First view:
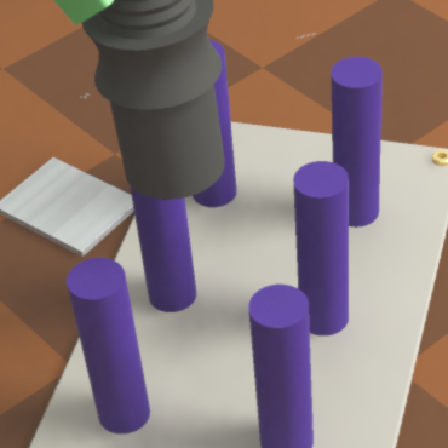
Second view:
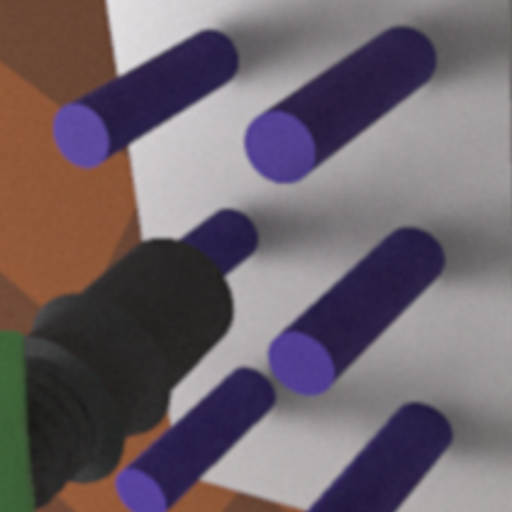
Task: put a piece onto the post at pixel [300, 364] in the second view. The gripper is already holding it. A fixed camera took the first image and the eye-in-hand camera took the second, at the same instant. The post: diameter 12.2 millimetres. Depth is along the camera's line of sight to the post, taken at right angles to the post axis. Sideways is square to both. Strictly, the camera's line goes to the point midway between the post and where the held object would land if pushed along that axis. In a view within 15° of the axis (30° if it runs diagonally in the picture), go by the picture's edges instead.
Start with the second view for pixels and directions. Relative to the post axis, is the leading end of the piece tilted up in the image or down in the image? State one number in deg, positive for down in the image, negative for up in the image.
-3
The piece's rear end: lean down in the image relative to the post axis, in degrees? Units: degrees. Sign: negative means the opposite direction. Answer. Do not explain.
3
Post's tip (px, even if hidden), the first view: [152, 156]
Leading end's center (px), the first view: [175, 168]
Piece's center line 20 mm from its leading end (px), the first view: [161, 88]
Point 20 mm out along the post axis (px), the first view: [141, 85]
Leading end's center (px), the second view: [177, 293]
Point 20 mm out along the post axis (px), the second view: [240, 421]
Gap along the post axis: 14.5 mm
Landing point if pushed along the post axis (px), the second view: [223, 257]
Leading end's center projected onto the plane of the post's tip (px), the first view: [181, 219]
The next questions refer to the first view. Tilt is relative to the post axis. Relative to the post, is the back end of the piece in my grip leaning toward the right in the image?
No
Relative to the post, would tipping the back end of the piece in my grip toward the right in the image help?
Yes
